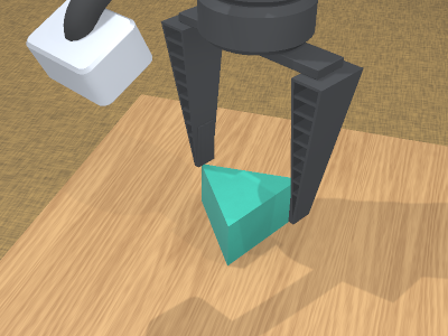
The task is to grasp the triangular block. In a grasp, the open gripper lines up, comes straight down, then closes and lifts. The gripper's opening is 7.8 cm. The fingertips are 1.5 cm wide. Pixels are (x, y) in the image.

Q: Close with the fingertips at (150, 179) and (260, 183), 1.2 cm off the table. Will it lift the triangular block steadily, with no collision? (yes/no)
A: no
